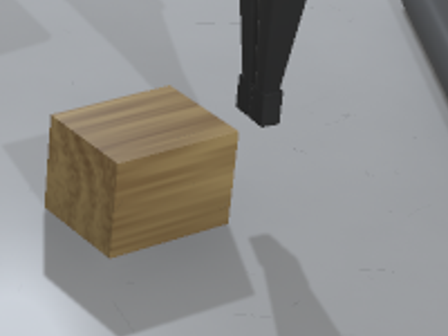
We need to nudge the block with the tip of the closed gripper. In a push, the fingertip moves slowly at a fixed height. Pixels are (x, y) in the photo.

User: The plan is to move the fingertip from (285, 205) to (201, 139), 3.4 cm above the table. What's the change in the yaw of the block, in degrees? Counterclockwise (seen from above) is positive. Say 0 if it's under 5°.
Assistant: 25
